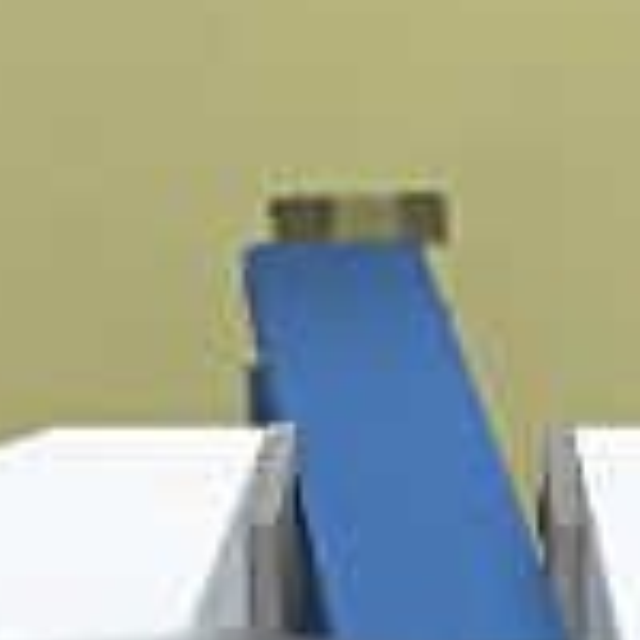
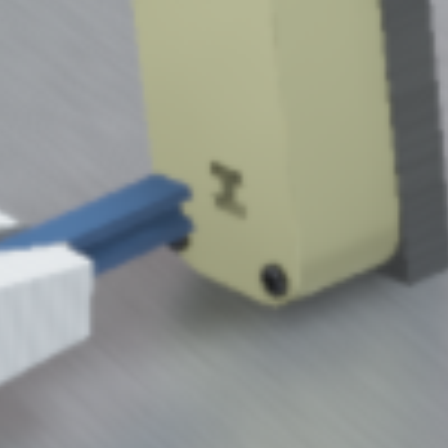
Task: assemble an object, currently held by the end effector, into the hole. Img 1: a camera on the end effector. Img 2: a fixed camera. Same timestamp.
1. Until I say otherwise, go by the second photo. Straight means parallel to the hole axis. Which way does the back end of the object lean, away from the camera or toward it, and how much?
Toward the camera, 7 degrees.
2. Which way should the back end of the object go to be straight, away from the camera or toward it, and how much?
Away from the camera, 7 degrees.
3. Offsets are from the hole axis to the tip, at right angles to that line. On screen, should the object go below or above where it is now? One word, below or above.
below
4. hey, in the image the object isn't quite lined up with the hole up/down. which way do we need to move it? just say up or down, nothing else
down
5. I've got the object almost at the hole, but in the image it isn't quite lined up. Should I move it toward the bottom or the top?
bottom
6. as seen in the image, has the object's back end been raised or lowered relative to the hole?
it's been lowered.
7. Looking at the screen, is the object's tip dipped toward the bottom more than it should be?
No
